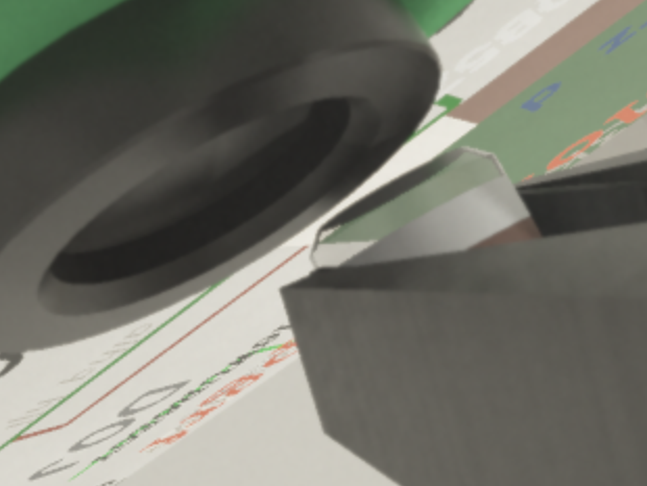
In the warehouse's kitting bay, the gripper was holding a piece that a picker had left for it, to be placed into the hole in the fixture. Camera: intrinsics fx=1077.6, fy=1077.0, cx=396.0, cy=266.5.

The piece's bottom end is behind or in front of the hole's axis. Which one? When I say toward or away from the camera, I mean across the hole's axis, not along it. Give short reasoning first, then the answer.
Leading end at (392, 190), hole at (218, 212)
Gap along the axis ≈ 2.3 mm
Pushed straight in, it lands at (380, 171)
Its miss has a component of 49.4 px away from the viewer
Scale that way ≈ 2.85 px/mm
Offset = 49.4 / 2.85 = 17.3 mm
Answer: behind
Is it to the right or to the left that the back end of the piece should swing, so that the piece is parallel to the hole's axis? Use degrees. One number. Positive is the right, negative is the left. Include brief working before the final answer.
Leading end at (392, 190)
10 mm back along its center line: (440, 276)
If it were straight, that would be at (444, 273)
The difference has a component of 4.8 px to the left
At about 9.98 px/mm, that's 4.8 / 9.98 = 0.5 mm
Its back end leans asin(0.5 / 10) = 3° that way, so its leading end points to the right
Answer: 3
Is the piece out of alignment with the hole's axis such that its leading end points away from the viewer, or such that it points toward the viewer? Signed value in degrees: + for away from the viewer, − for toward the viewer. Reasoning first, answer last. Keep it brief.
Leading end at (392, 190)
10 mm back along its center line: (440, 276)
If it were straight, that would be at (444, 273)
The difference has a component of 1.8 px away from the viewer
At about 1.48 px/mm, that's 1.8 / 1.48 = 1.2 mm
Its back end leans asin(1.2 / 10) = 7° that way, so its leading end points toward the viewer
Answer: -7
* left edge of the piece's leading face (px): (316, 232)
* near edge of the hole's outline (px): (174, 171)
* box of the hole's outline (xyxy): [60, 112, 362, 303]
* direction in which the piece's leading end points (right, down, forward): [-0.49, -0.87, 0.04]
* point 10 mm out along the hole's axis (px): (277, 311)
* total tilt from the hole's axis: 7 degrees
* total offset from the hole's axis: 22.7 mm
